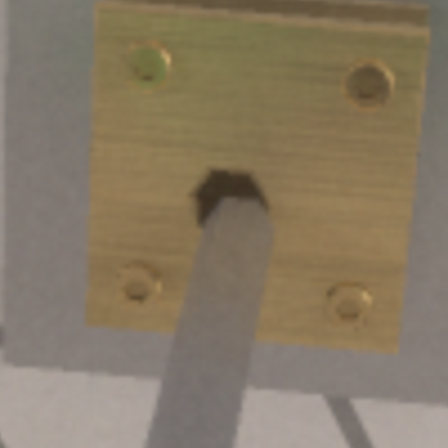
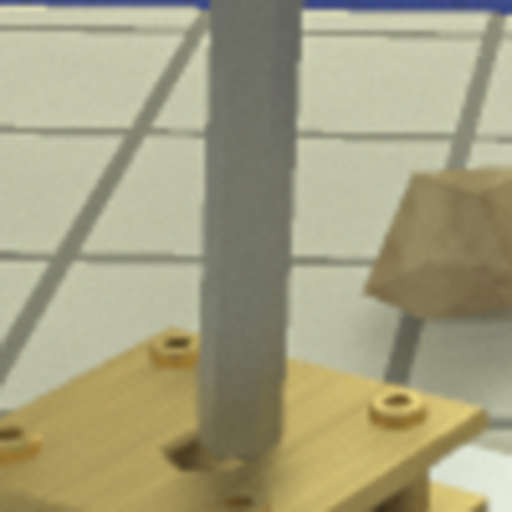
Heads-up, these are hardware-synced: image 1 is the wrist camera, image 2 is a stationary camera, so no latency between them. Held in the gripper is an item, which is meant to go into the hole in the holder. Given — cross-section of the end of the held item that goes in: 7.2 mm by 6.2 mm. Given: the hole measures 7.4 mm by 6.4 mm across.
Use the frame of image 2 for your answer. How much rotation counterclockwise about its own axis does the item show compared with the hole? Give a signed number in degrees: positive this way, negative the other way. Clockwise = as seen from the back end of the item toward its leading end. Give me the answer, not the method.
0.0
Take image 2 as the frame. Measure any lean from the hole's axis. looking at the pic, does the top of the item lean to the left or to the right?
right
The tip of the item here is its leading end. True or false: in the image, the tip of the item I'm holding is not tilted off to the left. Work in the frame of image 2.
False
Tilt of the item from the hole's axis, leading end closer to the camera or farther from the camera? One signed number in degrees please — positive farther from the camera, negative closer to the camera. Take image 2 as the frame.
4.8
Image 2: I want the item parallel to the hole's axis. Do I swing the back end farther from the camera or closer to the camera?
farther
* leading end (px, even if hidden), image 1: (240, 223)
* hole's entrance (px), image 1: (228, 203)
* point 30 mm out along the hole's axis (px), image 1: (192, 335)
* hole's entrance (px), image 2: (211, 449)
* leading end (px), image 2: (239, 443)
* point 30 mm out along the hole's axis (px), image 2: (189, 109)
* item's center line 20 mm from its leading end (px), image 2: (247, 228)
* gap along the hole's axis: 0 mm
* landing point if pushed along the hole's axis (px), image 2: (239, 448)
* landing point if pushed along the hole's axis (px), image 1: (240, 221)
